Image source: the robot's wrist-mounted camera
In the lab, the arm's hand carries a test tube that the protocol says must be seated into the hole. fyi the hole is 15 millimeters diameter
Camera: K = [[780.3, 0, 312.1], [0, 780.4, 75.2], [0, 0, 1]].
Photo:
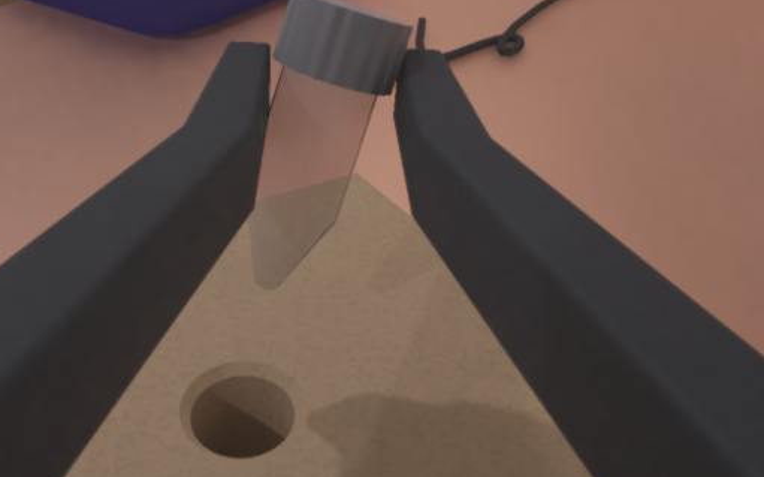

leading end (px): [265, 283]
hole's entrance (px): [242, 406]
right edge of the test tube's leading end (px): [277, 286]
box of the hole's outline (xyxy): [190, 368, 294, 449]
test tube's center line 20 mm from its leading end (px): [307, 151]
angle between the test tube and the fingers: 103°
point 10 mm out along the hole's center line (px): [243, 351]
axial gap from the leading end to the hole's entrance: 18 mm
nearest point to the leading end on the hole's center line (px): [243, 306]
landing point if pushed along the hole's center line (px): [264, 381]
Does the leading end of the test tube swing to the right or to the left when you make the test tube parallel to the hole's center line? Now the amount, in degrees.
right, 16°
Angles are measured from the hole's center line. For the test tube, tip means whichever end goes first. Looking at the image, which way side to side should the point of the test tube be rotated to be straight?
Right
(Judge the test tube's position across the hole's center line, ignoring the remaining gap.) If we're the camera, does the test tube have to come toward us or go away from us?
toward us
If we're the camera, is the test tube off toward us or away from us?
away from us
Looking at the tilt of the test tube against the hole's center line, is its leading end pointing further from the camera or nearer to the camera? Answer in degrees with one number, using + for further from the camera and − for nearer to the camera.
-13
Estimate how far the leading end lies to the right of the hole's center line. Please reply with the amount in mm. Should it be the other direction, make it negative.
3
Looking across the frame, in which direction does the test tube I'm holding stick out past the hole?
To the right.
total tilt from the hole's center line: 20°
